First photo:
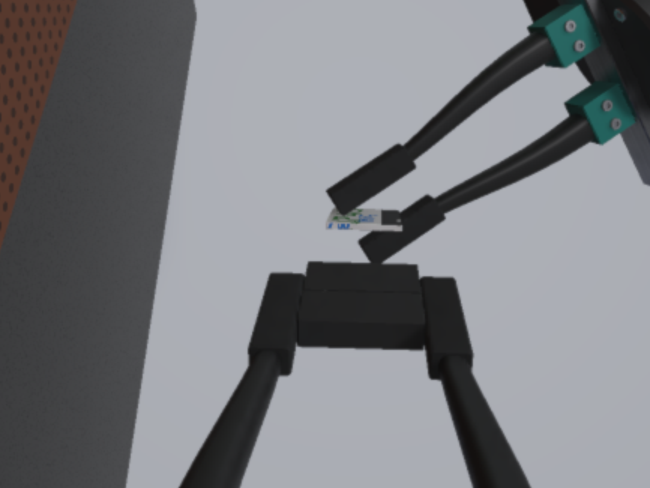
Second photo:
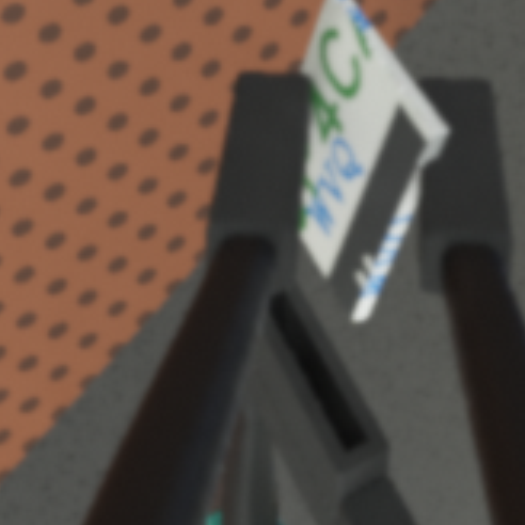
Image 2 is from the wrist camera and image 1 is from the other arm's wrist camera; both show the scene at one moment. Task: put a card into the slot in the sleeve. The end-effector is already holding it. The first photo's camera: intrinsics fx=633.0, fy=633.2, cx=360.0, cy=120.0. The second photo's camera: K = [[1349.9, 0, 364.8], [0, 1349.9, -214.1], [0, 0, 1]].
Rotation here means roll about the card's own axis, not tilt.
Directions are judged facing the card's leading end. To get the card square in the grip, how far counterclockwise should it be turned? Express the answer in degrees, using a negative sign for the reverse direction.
+32
